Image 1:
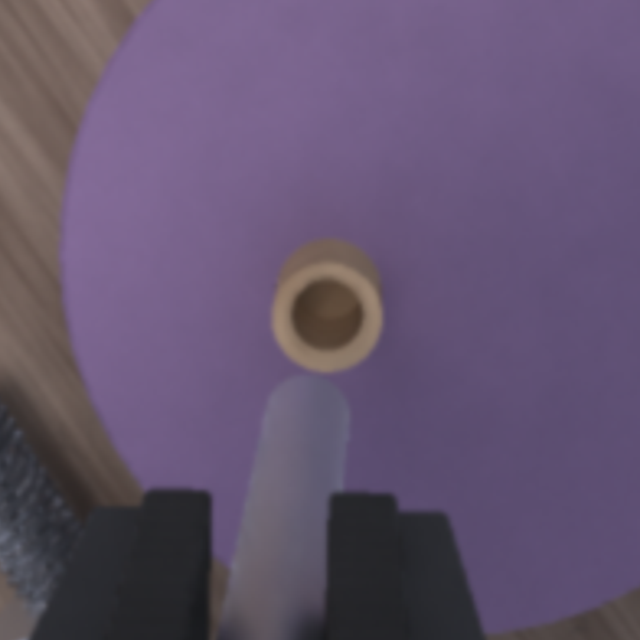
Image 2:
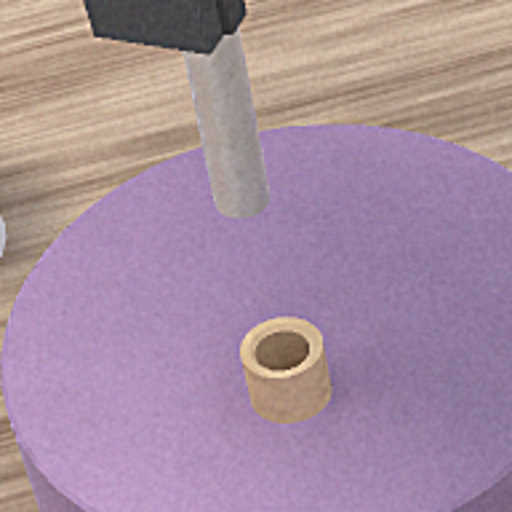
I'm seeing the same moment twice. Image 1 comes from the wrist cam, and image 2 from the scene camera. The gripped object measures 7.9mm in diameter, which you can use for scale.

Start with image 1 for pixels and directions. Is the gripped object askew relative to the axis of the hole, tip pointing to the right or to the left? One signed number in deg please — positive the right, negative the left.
1

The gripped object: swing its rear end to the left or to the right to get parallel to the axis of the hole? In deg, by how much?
Right, 1°

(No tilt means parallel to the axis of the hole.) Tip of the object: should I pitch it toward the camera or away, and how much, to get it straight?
Away, 2°

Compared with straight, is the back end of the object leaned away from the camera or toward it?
Away from the camera

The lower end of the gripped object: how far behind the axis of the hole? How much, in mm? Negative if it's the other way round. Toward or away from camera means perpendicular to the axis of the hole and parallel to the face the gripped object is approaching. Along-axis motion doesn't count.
-0.5

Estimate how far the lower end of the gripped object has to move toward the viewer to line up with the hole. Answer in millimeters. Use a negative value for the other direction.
-0.5
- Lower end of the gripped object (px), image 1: (307, 415)
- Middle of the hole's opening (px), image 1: (327, 317)
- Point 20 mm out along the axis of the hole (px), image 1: (322, 381)
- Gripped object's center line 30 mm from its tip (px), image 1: (282, 573)
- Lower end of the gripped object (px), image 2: (242, 198)
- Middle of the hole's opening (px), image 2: (281, 347)
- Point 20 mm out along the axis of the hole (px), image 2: (261, 249)
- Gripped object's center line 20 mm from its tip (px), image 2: (221, 91)
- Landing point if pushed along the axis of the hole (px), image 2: (274, 351)
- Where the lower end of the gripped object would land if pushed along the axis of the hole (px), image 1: (317, 312)

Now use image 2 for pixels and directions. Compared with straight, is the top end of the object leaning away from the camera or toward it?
Toward

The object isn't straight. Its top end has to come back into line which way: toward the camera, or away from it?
away
